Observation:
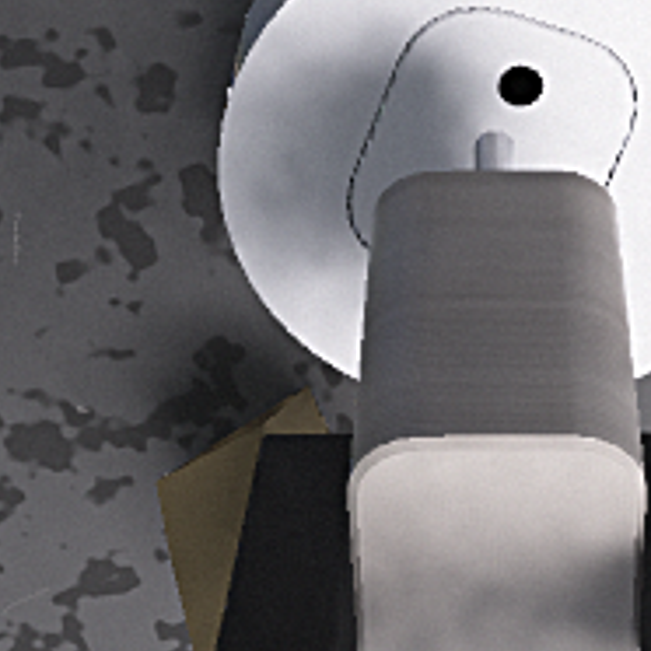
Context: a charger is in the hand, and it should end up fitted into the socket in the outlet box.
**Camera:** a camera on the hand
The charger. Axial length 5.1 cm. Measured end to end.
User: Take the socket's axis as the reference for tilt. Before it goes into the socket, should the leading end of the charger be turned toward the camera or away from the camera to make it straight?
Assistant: away
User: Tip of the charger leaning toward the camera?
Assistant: Yes
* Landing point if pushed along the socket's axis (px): (490, 156)
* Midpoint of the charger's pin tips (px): (495, 214)
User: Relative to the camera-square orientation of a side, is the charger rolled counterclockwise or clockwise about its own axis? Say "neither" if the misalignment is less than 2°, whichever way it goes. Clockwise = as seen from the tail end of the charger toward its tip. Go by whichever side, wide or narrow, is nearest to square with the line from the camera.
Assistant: neither
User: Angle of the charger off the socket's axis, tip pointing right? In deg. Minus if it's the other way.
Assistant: 3
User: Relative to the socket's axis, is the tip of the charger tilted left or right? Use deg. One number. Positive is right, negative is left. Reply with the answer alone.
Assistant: 3
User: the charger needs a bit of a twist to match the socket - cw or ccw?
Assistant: cw
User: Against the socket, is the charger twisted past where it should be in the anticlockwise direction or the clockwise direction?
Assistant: anticlockwise
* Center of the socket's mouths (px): (491, 155)
